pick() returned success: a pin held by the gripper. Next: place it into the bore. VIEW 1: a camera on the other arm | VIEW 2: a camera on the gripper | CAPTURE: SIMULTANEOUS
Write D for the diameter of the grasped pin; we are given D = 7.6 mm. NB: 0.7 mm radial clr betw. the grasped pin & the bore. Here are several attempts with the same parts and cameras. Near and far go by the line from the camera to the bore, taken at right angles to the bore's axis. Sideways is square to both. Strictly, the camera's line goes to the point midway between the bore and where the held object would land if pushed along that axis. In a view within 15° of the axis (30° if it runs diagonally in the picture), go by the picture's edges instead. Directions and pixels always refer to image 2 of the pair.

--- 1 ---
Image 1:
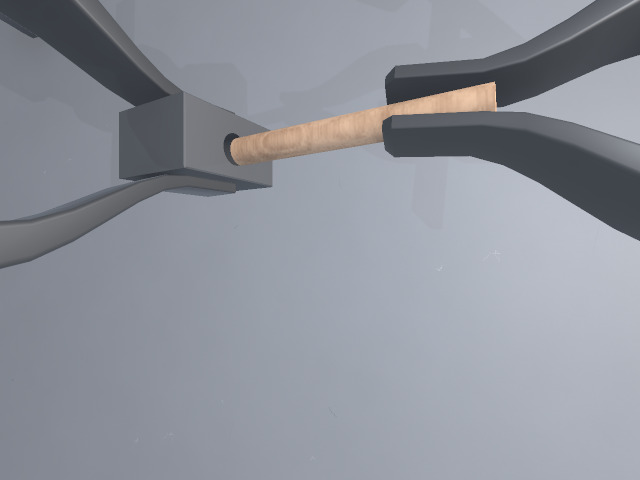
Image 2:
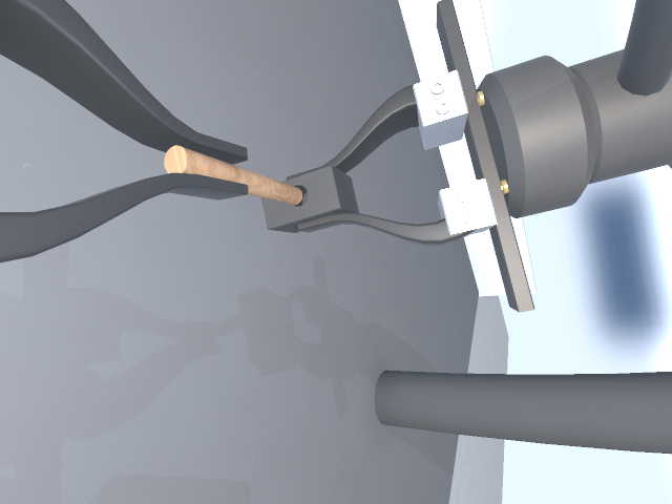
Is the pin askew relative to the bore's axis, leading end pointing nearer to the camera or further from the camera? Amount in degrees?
0 degrees
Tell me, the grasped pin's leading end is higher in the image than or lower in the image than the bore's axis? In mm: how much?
Lower, 0.7 mm
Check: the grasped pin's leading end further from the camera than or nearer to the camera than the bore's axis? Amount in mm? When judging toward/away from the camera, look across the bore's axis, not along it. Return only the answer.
Further, 1.6 mm
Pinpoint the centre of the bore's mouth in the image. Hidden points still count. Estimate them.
[298, 195]
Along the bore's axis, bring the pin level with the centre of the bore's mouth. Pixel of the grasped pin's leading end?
[294, 196]

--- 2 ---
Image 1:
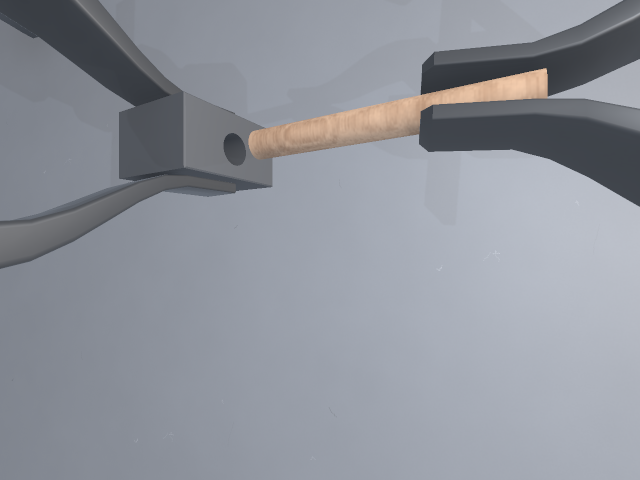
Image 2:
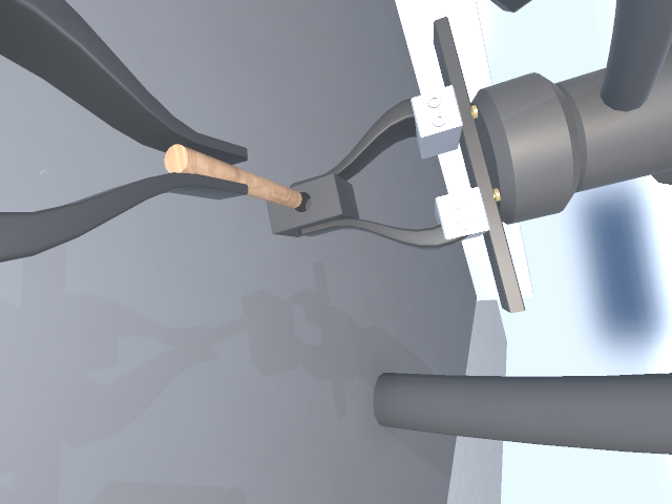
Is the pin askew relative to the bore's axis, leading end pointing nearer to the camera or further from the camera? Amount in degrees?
0 degrees
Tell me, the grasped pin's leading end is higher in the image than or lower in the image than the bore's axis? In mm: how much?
0.0 mm
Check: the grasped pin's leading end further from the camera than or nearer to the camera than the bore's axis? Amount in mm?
0.0 mm
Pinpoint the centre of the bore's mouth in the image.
[302, 202]
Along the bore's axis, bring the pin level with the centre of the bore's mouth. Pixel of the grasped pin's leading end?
[302, 202]

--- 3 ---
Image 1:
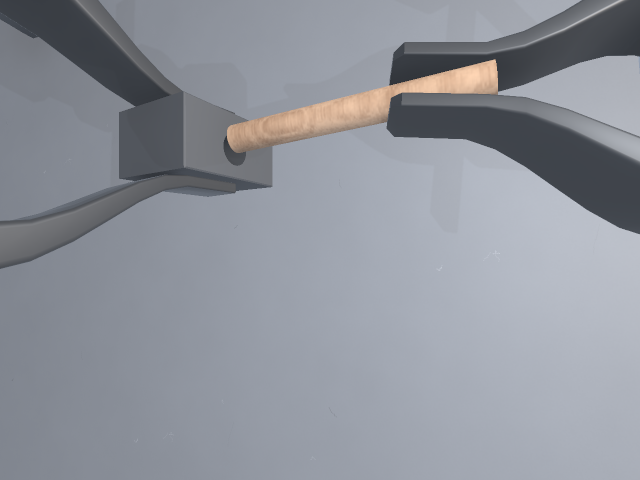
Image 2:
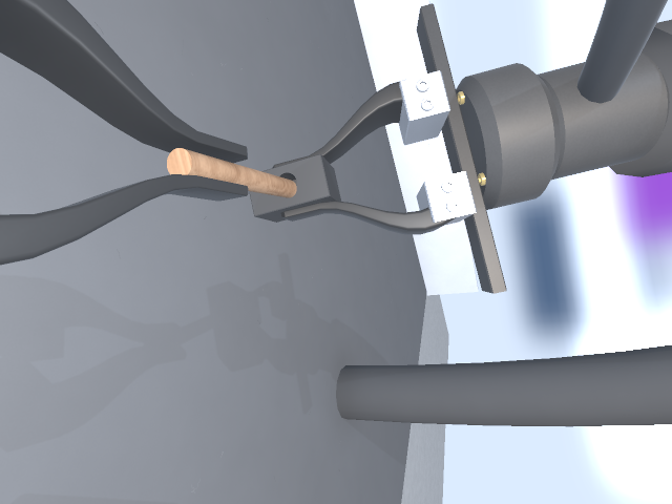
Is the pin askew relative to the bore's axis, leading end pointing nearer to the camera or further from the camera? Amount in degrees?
Nearer, 2 degrees
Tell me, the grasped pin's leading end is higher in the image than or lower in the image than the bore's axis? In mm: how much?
Lower, 1.7 mm
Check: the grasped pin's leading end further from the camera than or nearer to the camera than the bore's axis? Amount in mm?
Nearer, 2.2 mm
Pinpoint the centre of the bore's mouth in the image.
[286, 183]
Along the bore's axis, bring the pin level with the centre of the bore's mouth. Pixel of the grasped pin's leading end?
[289, 189]

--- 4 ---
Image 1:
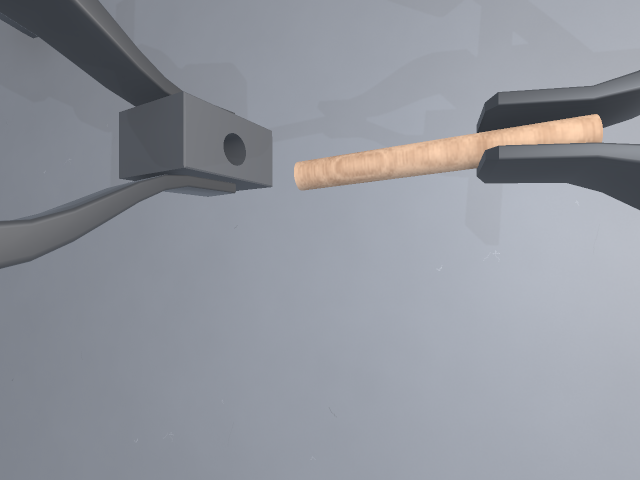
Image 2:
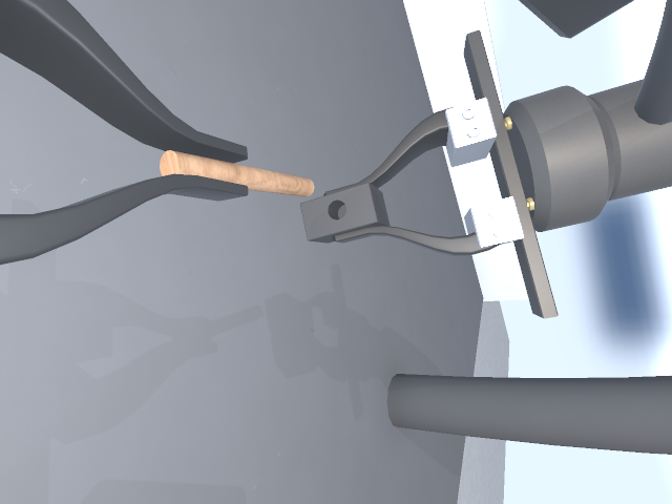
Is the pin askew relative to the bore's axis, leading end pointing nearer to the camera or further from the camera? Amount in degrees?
Nearer, 5 degrees
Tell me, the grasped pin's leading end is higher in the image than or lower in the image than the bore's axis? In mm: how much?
Higher, 4.0 mm
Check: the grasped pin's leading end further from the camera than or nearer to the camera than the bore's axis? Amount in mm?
Further, 9.1 mm
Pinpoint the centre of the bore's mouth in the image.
[337, 209]
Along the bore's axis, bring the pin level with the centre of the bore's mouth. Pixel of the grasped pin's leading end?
[323, 195]

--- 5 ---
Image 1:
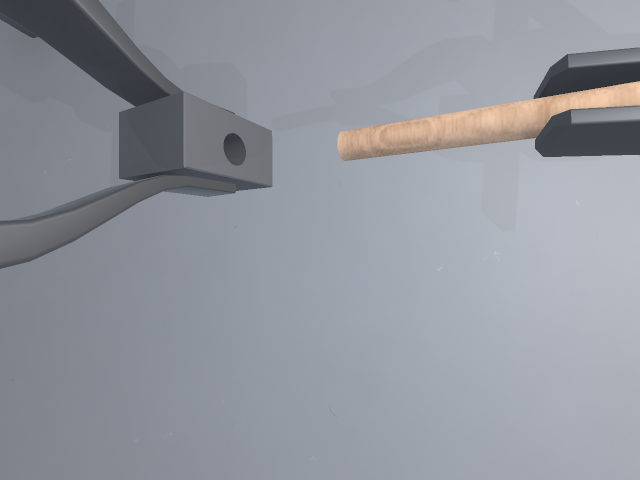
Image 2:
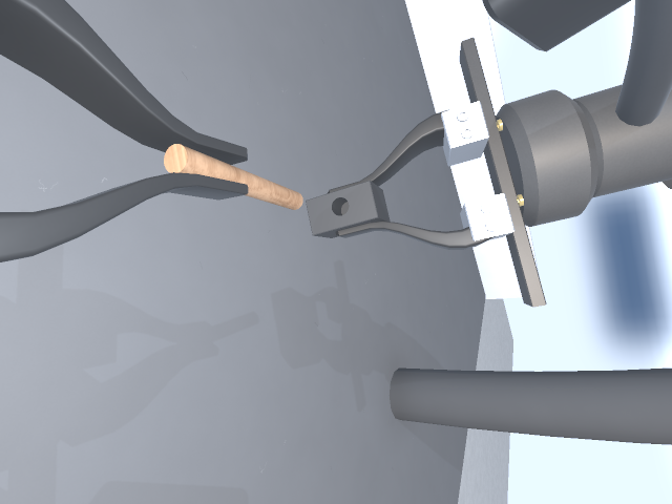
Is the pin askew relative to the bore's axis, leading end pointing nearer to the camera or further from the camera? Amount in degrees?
0 degrees
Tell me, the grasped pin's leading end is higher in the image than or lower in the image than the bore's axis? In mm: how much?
Lower, 4.3 mm
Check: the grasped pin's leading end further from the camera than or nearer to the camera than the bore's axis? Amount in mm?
Further, 8.5 mm
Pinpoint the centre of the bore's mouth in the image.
[340, 206]
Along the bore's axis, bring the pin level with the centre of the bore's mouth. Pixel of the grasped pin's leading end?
[322, 209]
